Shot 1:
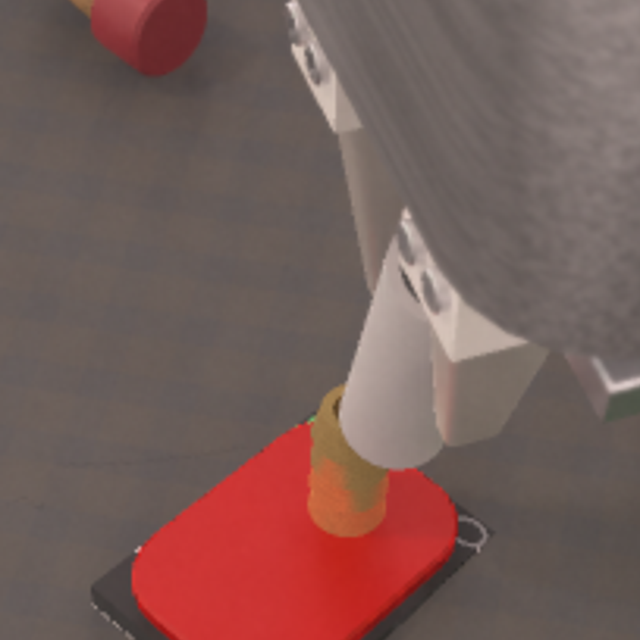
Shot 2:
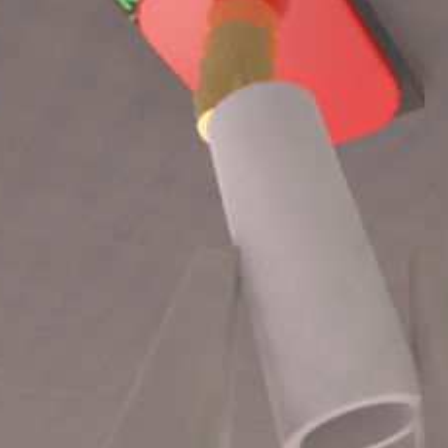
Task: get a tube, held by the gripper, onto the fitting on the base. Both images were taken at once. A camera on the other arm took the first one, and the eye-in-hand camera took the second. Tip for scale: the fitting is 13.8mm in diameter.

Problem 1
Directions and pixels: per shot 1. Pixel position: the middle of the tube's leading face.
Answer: (394, 418)
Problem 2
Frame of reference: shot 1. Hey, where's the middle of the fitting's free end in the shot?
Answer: (354, 409)
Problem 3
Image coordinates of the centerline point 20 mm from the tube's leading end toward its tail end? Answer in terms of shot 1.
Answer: (415, 365)
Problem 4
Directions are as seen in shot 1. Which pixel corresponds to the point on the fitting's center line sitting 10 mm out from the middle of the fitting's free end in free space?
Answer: (357, 369)
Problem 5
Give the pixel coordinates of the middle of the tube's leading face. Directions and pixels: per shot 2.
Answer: (262, 121)
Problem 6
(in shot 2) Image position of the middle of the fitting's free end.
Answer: (230, 129)
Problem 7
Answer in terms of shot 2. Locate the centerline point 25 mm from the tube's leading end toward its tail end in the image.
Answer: (302, 251)
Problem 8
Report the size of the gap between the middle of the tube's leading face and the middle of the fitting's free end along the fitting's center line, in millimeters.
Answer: 2.6
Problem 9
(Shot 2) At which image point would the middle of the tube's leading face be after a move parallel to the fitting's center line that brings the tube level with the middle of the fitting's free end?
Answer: (263, 109)
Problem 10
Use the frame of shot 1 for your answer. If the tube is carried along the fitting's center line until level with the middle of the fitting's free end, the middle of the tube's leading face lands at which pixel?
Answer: (393, 428)
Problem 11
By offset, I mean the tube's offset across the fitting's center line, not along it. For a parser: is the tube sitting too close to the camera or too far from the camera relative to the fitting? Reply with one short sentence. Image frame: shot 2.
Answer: It is too close to the camera.
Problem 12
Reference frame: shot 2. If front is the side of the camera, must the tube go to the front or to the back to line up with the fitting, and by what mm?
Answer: To the back, 5.5 mm.
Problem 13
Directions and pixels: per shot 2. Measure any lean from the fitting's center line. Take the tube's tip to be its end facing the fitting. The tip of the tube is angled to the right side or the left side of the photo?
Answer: It is angled to the left side.
